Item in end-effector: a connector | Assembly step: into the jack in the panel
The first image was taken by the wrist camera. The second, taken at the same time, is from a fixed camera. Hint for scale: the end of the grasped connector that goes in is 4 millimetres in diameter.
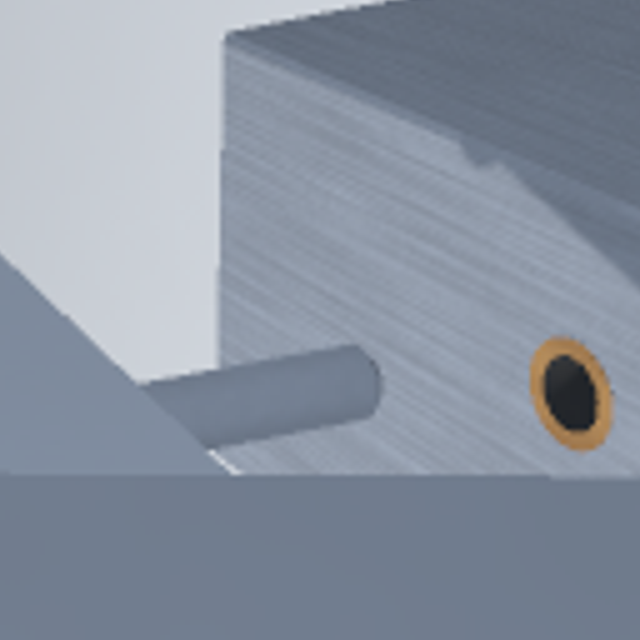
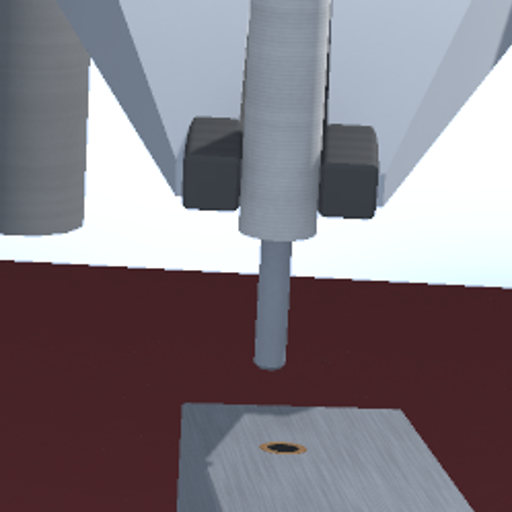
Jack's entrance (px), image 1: (570, 394)
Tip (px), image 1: (368, 379)
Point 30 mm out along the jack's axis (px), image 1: (65, 531)
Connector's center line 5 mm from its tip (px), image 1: (280, 396)
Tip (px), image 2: (269, 366)
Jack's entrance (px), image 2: (283, 448)
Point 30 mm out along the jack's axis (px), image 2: (296, 221)
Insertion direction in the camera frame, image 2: [-0.05, 0.98, 0.17]
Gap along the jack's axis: 11 mm
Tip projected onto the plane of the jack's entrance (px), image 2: (264, 452)
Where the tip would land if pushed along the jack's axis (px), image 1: (547, 332)
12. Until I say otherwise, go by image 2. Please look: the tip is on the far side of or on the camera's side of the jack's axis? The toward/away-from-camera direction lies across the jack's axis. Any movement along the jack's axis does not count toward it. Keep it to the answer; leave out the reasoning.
Camera's side
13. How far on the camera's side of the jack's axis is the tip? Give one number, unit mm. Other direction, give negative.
+2
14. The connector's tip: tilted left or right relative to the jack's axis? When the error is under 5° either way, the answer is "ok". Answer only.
ok
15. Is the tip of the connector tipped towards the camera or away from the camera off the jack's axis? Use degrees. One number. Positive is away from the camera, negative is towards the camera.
+5
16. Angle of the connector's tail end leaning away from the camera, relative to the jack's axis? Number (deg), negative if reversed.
-5
